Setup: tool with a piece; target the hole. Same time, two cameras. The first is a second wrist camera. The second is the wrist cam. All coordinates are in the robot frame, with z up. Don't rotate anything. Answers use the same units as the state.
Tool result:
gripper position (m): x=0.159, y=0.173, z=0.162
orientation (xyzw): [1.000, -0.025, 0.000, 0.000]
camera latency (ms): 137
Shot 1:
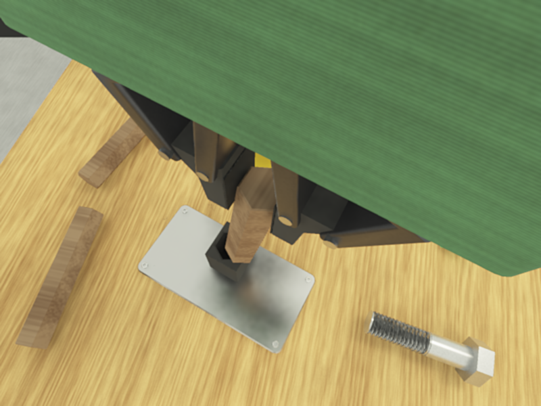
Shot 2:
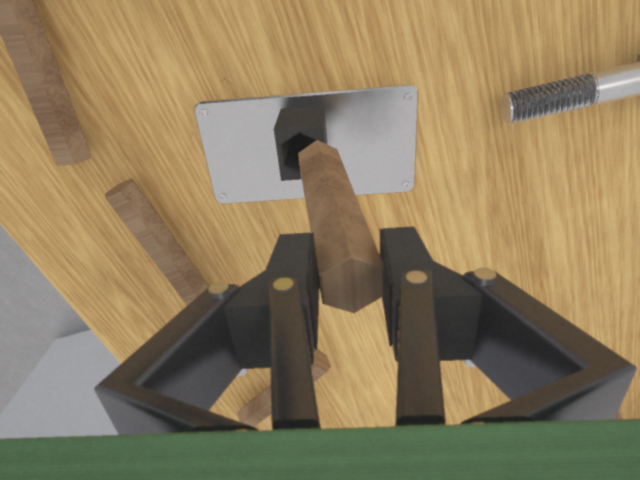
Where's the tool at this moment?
x=0.159, y=0.173, z=0.162
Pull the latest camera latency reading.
137 ms
